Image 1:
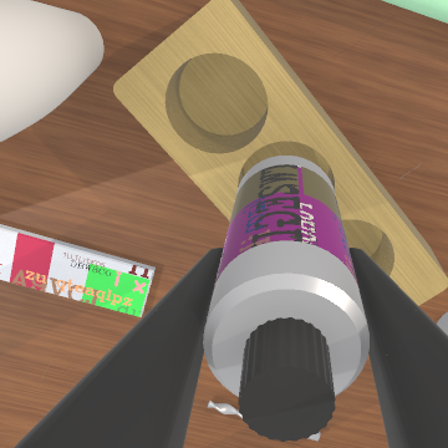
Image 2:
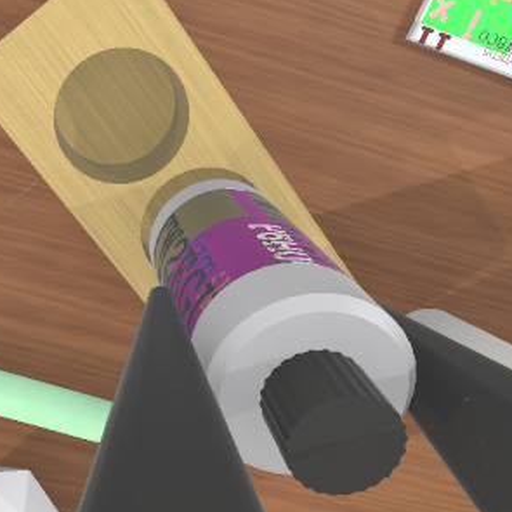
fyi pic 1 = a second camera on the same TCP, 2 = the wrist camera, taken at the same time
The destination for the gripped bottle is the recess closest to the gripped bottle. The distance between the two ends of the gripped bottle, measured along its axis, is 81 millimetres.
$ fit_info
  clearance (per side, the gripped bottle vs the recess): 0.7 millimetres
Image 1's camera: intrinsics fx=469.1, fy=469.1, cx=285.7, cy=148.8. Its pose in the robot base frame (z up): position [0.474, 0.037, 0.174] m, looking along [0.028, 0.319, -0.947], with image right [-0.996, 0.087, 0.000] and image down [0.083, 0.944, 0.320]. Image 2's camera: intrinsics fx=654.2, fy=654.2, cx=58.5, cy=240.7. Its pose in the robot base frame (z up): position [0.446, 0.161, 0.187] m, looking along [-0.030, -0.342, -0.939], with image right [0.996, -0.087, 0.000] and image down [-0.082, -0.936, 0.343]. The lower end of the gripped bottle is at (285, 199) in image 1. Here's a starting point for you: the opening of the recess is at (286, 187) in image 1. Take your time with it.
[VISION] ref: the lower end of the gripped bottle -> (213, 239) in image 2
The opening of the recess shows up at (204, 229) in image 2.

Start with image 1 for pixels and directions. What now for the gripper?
It's lined up and straight, so slide it straight in.
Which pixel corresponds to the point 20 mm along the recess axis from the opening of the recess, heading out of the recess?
(286, 212)
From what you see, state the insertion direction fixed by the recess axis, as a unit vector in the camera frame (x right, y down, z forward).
[0.00, -0.32, 0.95]
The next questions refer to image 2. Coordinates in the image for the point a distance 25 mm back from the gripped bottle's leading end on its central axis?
(238, 279)
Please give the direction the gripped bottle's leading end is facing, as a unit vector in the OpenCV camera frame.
[0.00, -0.34, 0.94]
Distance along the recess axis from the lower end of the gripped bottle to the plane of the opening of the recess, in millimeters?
9.2 mm
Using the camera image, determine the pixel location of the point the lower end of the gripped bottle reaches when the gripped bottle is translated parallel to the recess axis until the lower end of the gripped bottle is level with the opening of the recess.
(205, 228)
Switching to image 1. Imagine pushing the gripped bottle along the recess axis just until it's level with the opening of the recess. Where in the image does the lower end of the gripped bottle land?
(285, 188)
